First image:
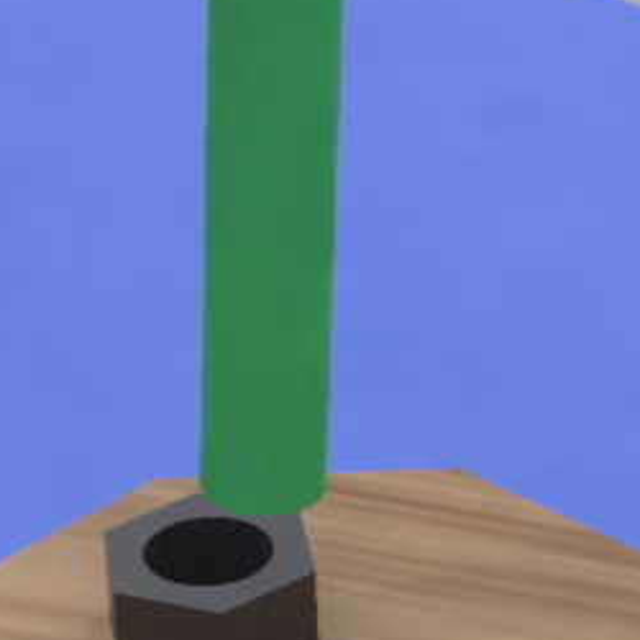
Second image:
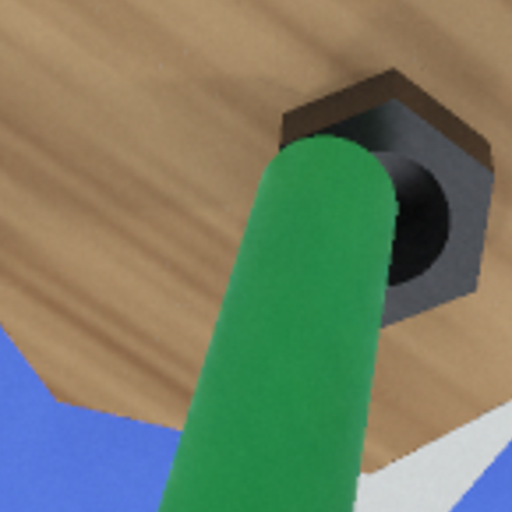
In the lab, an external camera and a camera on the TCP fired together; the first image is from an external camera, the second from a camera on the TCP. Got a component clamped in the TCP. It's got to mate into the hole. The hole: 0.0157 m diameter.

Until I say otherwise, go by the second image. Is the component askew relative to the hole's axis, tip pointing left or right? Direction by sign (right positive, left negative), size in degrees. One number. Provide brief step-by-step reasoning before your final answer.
Tip at [327, 205]
50 mm back along its center line: [281, 406]
If it were straight, that would be at [319, 407]
The difference has a component of 38.0 px left
At about 11.75 px/mm, that's 38.0 / 11.75 = 3.2 mm
Its tail end leans asin(3.2 / 50) = 4° that way, so its tip points right
Final answer: +4
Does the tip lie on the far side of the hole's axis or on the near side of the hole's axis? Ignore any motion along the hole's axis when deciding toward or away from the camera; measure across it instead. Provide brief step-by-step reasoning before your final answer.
The second image: tip at [327, 205], hole at [380, 220]
The first image: tip at [263, 483], hole at [208, 551]
Let g be the gap along the axis, d the offset away from the second image's camera, and s the offset to the right in the second image
s ≈ -5.8 mm
In the second image it looks -1.6 mm out along the axis: 0.34 g + 0.94 d + 0.03 s = -1.6
In the first image it looks 7.4 mm out along the axis: 0.85 g + 0.52 d - 0.1 s = 7.4
Solving: g = 11.5 mm, d = -5.7 mm
Final answer: near side
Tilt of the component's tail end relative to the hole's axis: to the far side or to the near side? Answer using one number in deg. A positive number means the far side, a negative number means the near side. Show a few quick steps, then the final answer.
If it were straight, the component would be seen about 20° from end-on
It's seen about 20° from end-on
Its tail end leans 20 - 20 = 0°
Final answer: 0
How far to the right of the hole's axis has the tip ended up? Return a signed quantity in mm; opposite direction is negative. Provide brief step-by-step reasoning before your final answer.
Tip at [327, 205], hole at [380, 220]
Gap along the axis ≈ 11.5 mm
Pushed straight in, it lands at [328, 169]
Its miss has a component of 52.7 px left
Scale that way ≈ 9.03 px/mm
Offset = 52.7 / 9.03 = 5.8 mm
Final answer: -5.8
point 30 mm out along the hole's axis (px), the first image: [195, 328]
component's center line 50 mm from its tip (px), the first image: [273, 87]
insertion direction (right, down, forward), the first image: [0.04, 0.89, 0.46]
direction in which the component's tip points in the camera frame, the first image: [-0.03, 0.89, 0.45]
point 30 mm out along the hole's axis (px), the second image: [383, 326]
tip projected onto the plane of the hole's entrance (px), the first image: [267, 567]
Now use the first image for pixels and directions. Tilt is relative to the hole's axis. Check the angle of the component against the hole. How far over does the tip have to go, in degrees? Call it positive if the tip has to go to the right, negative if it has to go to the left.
+4°
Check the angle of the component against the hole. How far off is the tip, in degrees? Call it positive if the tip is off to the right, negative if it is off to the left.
-4°
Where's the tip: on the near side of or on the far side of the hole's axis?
near side
